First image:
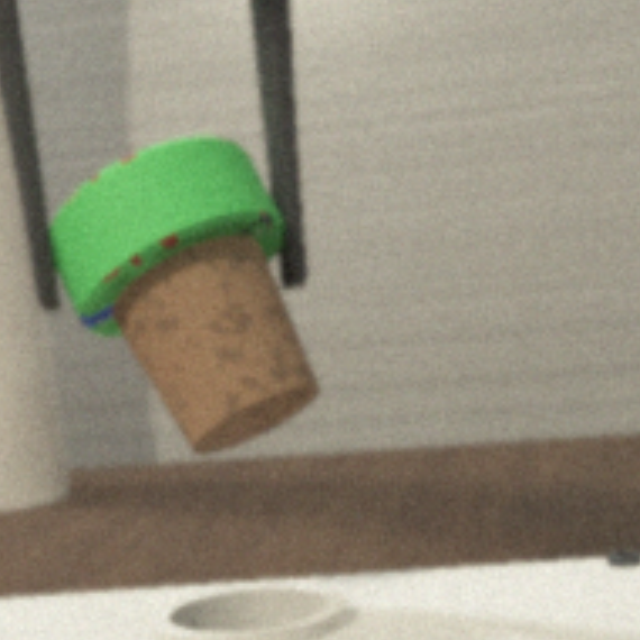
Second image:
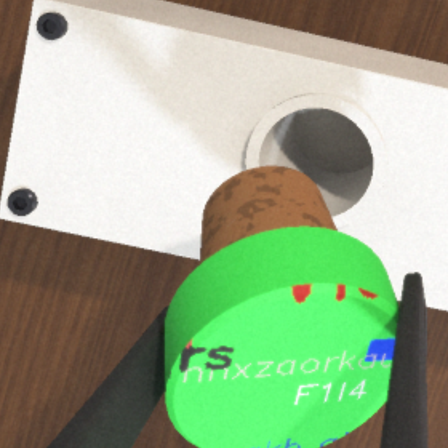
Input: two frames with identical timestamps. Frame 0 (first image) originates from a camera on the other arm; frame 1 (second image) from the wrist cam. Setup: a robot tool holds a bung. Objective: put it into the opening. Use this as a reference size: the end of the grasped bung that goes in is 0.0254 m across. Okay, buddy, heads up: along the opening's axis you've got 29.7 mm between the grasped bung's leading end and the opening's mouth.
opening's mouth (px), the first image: (248, 608)
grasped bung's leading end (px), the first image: (256, 420)
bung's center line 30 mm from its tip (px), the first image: (173, 253)
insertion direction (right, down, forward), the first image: [0.09, 0.96, 0.26]
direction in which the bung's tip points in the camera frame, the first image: [0.45, 0.89, -0.07]
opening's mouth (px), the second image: (316, 163)
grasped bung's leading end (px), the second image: (264, 214)
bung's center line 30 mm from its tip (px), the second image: (286, 333)
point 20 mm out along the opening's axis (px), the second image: (298, 189)
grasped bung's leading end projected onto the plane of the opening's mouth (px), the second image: (296, 171)
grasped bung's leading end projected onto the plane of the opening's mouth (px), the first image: (275, 602)

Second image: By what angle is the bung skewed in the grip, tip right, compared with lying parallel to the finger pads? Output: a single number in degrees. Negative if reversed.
-16

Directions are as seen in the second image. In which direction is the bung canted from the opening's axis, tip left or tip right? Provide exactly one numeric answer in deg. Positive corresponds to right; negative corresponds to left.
-19

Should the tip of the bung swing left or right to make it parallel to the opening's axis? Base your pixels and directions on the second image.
right

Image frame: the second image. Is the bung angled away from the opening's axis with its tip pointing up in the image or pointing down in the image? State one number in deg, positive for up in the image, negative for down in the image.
21

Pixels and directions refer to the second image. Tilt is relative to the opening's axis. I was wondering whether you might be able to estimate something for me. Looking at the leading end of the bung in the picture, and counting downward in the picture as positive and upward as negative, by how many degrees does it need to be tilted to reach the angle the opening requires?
+21°

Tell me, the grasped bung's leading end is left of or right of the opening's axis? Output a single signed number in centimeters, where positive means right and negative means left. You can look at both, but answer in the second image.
-0.45

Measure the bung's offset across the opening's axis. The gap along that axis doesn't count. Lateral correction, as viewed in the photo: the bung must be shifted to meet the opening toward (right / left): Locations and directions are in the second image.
Right

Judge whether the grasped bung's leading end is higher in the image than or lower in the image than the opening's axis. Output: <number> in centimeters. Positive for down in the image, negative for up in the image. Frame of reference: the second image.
0.18

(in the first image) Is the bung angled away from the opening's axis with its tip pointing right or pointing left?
right

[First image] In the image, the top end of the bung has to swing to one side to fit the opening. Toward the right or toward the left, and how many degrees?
Toward the right, 20°
